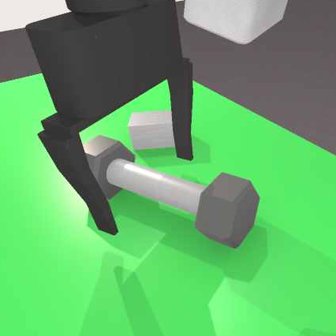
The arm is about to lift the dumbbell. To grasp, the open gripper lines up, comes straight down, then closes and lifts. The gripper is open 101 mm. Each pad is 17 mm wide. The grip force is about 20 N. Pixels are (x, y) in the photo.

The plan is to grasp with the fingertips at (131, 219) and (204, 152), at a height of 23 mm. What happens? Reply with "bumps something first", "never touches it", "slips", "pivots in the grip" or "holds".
holds
